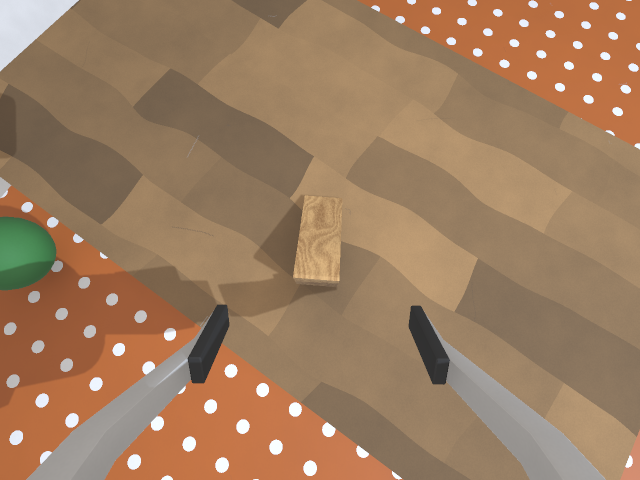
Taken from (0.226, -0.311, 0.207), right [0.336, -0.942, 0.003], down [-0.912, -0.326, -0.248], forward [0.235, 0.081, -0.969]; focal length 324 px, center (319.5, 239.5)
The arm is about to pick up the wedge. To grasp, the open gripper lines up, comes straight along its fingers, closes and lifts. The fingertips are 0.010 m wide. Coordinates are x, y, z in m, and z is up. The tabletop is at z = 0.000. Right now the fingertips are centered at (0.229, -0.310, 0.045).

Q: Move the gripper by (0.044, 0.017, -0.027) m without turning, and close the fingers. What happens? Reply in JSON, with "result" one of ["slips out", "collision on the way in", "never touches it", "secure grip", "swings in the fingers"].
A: {"result": "secure grip"}

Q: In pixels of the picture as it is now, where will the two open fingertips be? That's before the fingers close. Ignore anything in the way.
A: (244, 236) and (390, 236)

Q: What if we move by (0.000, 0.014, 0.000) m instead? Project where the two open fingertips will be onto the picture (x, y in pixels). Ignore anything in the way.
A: (202, 305) and (382, 306)

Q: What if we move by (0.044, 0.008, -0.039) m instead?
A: (261, 245) and (399, 246)

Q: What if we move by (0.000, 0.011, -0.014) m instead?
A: (217, 308) and (382, 309)

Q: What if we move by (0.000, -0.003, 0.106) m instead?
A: (78, 306) and (593, 309)

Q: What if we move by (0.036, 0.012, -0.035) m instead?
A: (249, 254) and (391, 255)

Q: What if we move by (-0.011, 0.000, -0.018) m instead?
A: (229, 336) and (394, 337)
